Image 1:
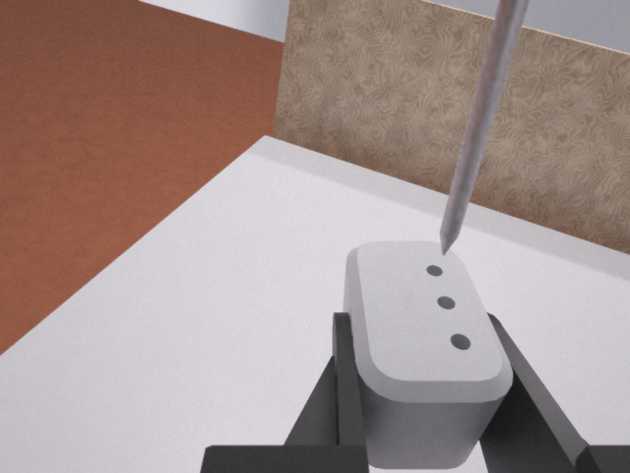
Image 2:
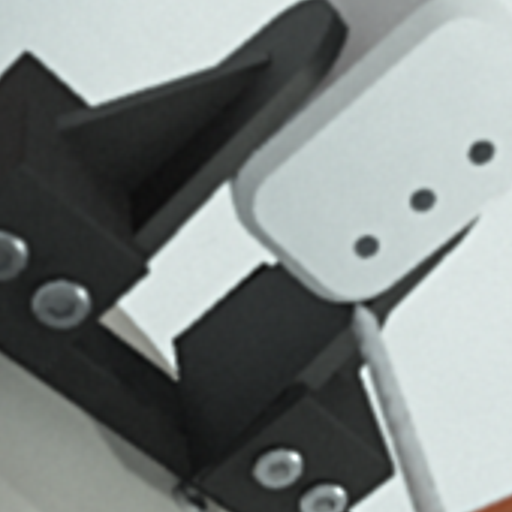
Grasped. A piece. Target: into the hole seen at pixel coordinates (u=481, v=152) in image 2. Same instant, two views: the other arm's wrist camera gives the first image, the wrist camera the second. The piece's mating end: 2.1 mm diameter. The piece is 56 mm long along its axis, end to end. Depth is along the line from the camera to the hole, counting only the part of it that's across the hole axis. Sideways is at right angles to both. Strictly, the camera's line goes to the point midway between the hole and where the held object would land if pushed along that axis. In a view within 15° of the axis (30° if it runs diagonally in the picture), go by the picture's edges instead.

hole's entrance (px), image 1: [434, 270]
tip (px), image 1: [443, 254]
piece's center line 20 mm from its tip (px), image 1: [493, 75]
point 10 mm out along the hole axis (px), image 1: [446, 225]
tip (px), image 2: [357, 303]
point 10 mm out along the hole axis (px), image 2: [510, 200]
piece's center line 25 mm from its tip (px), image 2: [423, 493]
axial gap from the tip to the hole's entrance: 17.1 mm
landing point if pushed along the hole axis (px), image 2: [326, 212]
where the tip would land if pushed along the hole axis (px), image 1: [418, 343]
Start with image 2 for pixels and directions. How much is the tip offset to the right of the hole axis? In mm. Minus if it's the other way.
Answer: -16.5
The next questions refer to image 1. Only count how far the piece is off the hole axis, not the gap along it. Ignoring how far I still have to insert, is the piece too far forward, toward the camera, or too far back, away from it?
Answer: It's too far forward.
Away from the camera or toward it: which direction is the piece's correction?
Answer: Away from the camera.
